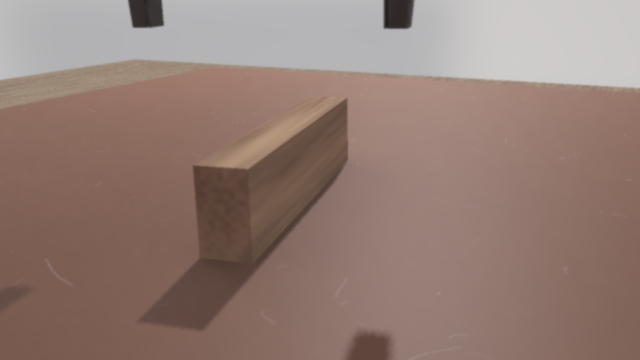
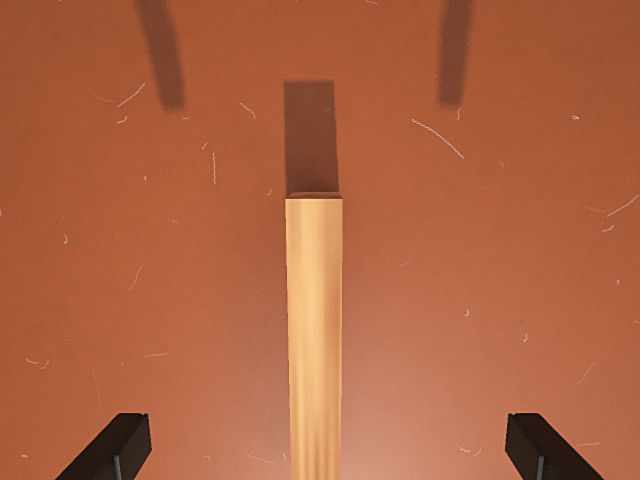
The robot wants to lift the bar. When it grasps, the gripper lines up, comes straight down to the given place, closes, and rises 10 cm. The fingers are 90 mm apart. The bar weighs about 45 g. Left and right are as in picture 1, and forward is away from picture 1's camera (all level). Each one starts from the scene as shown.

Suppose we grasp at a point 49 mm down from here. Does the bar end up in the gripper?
Yes.

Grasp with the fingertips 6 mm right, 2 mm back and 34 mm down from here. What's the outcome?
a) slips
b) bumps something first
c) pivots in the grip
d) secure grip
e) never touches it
e

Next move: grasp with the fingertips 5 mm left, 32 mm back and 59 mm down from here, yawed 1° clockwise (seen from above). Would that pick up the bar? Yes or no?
Yes
